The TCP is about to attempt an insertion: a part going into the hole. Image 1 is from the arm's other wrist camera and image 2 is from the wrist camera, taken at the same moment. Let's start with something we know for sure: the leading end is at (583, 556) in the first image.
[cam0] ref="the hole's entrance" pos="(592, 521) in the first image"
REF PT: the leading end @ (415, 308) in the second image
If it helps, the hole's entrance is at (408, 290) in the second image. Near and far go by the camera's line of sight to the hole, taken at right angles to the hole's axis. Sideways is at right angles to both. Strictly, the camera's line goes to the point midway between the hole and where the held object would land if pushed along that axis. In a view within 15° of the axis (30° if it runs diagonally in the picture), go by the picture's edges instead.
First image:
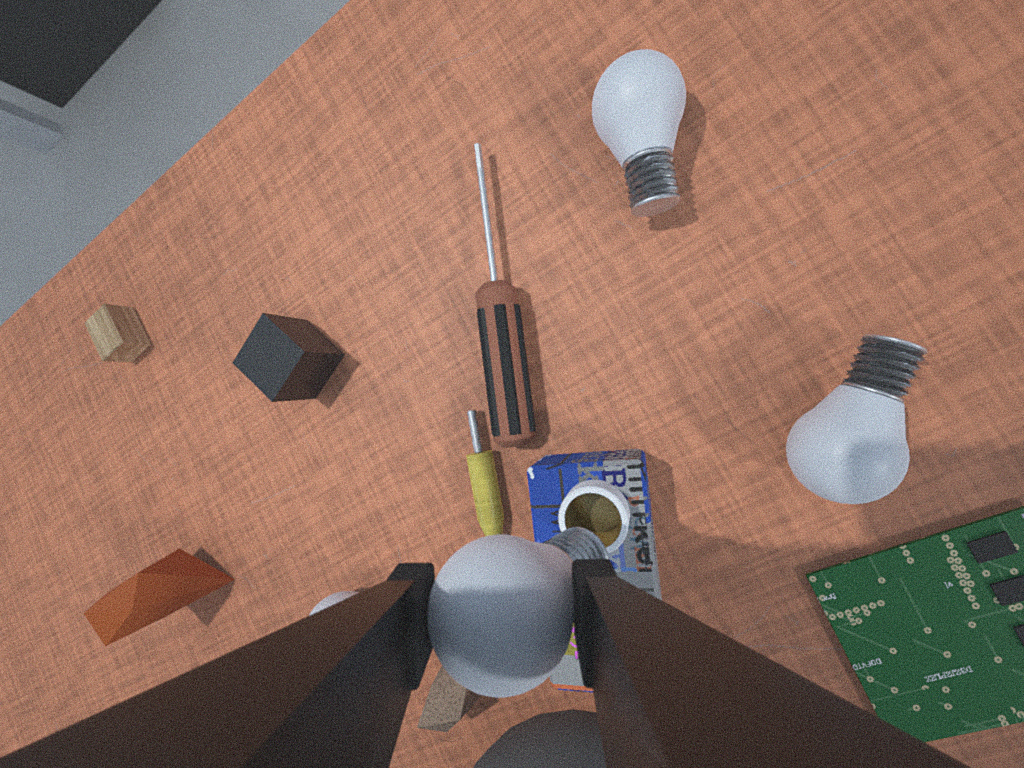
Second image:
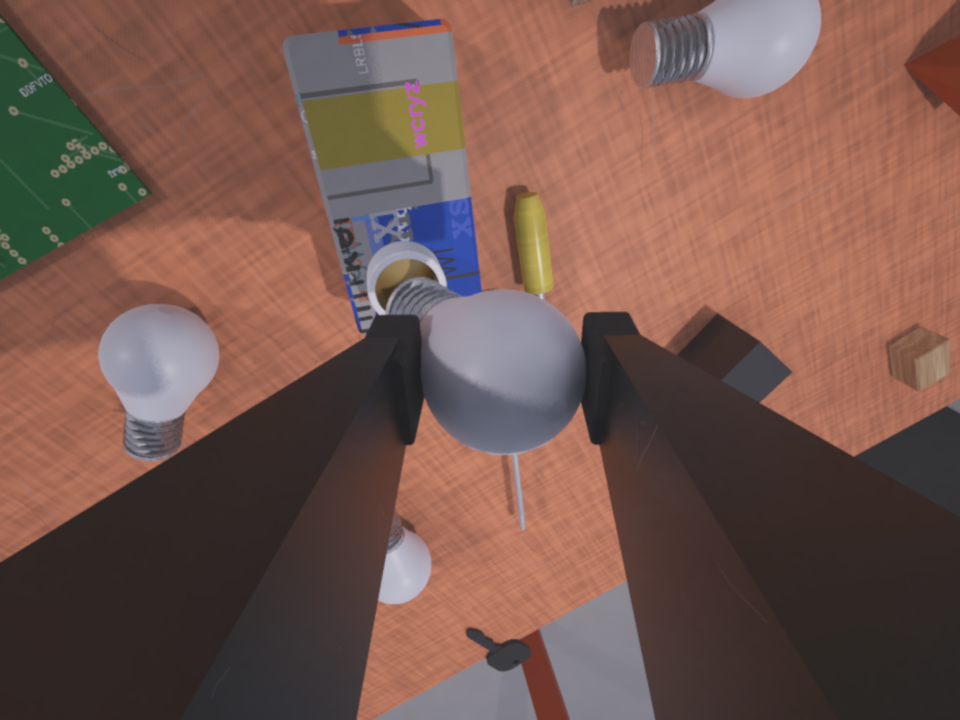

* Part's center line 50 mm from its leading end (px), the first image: (456, 639)
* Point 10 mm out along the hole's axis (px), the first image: (588, 531)
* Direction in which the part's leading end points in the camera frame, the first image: [0.61, -0.03, 0.79]
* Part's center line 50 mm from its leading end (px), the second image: (549, 405)
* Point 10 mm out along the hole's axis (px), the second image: (411, 303)
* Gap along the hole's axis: 21 mm
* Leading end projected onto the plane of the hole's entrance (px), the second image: (407, 278)
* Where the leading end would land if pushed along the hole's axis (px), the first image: (592, 531)
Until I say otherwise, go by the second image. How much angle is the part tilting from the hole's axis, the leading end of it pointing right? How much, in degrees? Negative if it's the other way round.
-21
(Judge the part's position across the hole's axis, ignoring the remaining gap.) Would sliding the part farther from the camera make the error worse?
No
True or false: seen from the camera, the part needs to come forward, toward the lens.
False
